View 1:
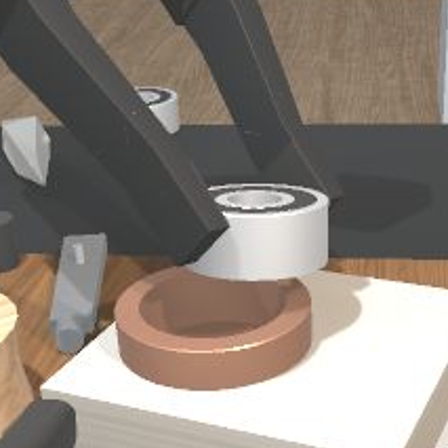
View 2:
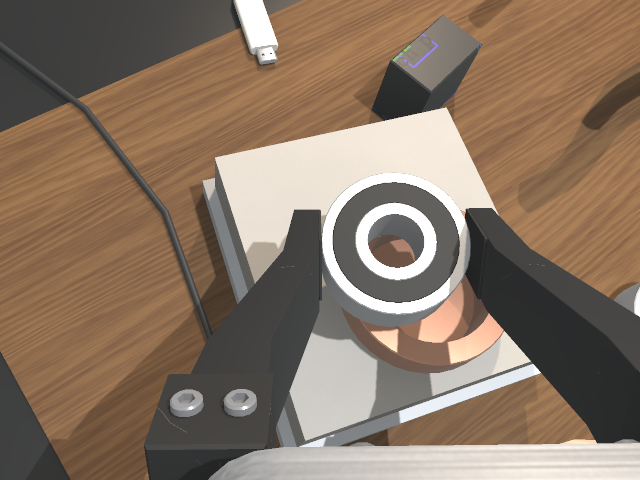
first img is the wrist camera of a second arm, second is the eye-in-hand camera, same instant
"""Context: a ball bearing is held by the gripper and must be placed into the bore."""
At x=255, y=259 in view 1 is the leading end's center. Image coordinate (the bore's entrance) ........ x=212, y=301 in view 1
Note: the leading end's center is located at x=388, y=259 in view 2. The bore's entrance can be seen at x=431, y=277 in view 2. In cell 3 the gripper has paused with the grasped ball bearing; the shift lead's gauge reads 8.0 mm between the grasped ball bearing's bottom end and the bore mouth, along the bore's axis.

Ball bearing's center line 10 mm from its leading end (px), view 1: x=255, y=225
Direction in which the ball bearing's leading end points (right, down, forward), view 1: [0.00, 0.93, 0.36]
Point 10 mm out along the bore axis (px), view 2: x=441, y=266
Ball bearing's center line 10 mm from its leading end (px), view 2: x=392, y=249
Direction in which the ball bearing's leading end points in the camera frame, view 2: [-0.01, 0.32, 0.95]
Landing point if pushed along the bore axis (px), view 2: x=382, y=268
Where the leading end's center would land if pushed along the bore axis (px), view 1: x=256, y=284

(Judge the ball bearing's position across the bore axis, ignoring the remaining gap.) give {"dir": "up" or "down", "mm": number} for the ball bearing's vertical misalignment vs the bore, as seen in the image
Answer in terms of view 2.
{"dir": "up", "mm": 2.3}

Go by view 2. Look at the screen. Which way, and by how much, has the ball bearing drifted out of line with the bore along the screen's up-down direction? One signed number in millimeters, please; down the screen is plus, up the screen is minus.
-2.3 mm

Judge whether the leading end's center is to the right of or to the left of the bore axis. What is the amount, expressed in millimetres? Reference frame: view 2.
Left, 15.9 mm

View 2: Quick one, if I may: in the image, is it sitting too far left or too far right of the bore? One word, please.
left

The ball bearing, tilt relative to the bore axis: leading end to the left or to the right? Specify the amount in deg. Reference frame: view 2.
Right, 8°

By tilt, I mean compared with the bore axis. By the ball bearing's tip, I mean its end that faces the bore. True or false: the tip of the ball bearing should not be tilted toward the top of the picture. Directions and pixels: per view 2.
True

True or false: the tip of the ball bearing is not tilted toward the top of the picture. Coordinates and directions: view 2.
False
